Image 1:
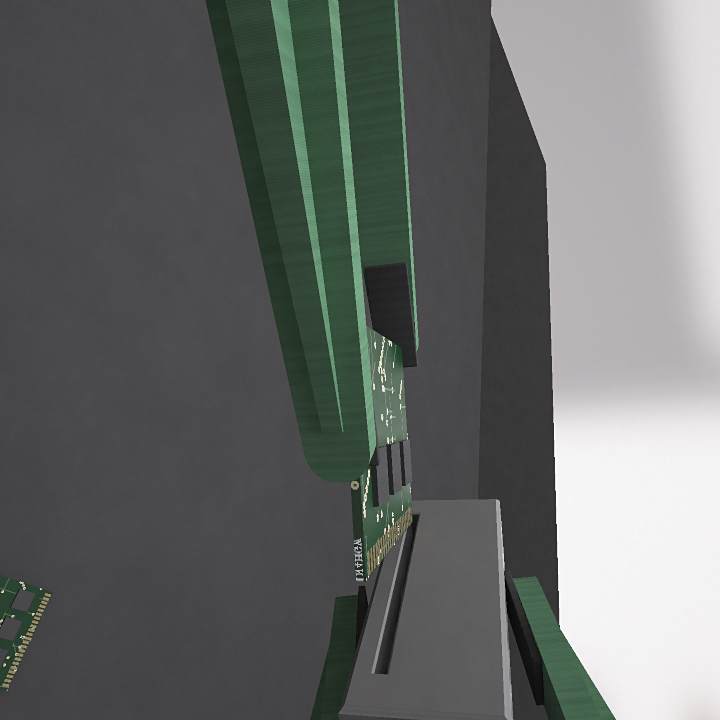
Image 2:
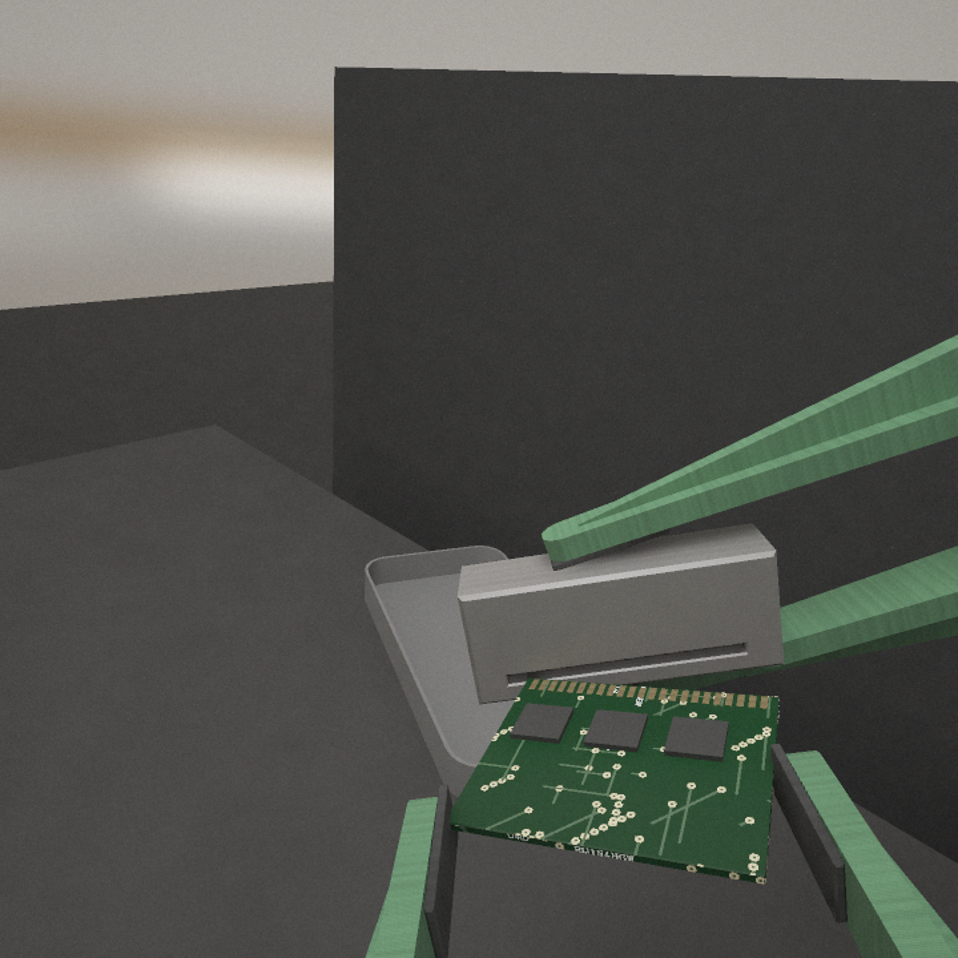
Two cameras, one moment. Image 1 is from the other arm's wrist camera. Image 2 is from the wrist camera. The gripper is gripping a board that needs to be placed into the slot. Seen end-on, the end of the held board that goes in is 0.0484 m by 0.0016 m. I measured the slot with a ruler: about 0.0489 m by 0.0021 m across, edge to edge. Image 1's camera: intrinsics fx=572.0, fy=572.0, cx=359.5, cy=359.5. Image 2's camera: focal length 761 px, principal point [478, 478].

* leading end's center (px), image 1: [390, 546]
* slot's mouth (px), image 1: [400, 576]
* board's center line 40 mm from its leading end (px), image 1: [378, 341]
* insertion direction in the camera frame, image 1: [0.13, 0.96, 0.25]
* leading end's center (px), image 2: [645, 689]
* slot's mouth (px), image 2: [625, 664]
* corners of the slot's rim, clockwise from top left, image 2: [507, 676], [745, 644], [746, 653], [509, 685]
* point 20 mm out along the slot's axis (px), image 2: [641, 723]
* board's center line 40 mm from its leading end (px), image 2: [593, 844]
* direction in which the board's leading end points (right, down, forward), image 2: [0.38, -0.34, 0.86]
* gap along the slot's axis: 9 mm
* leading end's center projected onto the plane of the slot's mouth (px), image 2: [638, 666]
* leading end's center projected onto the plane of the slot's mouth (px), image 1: [395, 584]

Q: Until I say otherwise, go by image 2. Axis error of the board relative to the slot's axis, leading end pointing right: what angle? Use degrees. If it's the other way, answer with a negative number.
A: 21

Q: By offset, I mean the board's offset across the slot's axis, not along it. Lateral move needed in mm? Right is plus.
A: -2 mm

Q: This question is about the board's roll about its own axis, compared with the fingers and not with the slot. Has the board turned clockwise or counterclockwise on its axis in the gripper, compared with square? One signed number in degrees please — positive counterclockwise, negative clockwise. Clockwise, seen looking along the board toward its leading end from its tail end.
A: 0

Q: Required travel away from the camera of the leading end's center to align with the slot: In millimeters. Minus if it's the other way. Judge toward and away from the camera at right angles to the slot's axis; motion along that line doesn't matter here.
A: -1

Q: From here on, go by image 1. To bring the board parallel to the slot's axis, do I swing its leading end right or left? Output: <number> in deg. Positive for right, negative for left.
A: 4

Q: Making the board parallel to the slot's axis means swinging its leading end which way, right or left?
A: right
